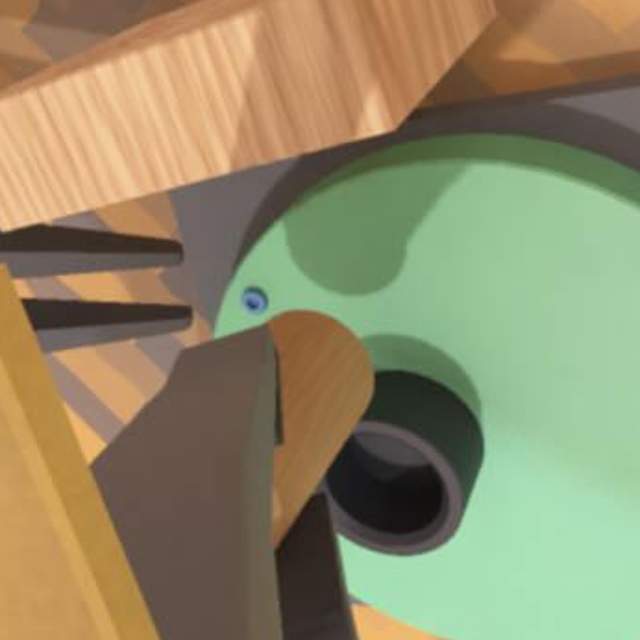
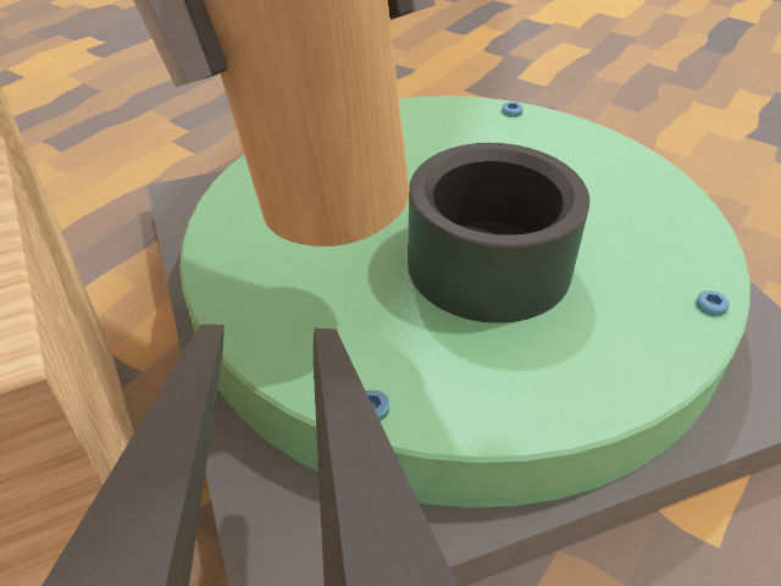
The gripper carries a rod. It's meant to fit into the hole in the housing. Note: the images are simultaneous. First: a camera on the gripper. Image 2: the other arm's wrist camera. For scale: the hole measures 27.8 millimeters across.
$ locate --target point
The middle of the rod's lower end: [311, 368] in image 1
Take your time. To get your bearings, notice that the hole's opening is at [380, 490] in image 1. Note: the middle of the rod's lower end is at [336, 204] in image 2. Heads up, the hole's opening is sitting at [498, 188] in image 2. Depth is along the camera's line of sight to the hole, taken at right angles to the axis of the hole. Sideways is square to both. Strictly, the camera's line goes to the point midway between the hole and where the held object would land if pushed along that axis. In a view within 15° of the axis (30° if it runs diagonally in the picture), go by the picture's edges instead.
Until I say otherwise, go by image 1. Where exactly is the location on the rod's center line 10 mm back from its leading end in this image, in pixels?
[294, 389]
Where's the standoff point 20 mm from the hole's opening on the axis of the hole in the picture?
[352, 548]
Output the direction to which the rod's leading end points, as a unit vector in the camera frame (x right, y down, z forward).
[0.38, -0.37, 0.85]
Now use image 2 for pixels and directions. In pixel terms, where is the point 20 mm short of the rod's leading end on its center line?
[316, 107]
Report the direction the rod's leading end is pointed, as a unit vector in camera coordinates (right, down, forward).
[0.11, 0.72, 0.68]
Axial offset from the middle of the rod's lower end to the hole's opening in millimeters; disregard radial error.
8.1 mm
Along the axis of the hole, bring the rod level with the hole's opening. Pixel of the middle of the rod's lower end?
[339, 238]
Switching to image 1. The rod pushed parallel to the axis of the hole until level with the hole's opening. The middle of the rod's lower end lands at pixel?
[325, 349]
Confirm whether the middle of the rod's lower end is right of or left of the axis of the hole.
left
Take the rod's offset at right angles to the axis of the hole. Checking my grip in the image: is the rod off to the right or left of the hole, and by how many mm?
Left, 25.6 mm
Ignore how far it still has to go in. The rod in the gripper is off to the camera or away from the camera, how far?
To the camera, 26.9 mm.
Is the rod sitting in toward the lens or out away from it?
in
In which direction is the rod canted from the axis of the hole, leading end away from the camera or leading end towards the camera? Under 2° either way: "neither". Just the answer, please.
away
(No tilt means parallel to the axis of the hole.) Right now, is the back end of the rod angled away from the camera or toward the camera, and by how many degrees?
Toward the camera, 6.2 degrees
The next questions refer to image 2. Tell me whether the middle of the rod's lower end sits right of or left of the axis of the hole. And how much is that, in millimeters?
32.0 mm left
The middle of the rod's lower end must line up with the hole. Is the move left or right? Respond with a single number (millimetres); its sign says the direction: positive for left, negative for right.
-32.0
